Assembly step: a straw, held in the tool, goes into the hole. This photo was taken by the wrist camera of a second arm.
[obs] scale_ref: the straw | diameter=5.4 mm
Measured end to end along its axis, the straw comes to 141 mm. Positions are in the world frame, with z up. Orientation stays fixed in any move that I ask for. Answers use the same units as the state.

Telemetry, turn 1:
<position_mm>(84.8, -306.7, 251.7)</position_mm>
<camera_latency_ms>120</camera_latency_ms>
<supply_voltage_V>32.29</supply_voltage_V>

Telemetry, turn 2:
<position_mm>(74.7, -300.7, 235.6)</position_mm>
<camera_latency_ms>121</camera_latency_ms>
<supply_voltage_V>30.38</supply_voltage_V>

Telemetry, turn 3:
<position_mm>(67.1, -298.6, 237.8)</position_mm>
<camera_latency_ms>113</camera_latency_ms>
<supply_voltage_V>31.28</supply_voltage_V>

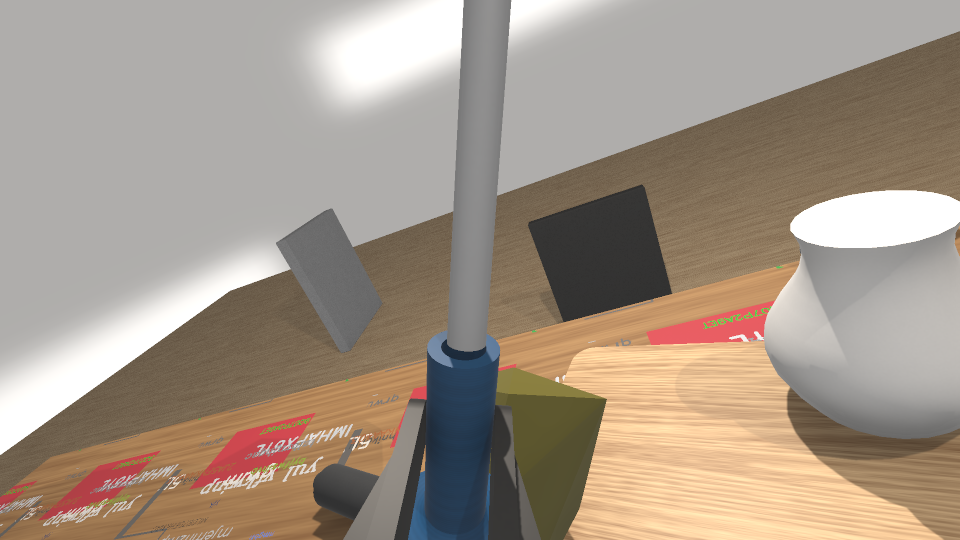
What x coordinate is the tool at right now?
67.1 mm

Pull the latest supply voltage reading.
31.28 V

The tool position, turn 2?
(74.7, -300.7, 235.6)
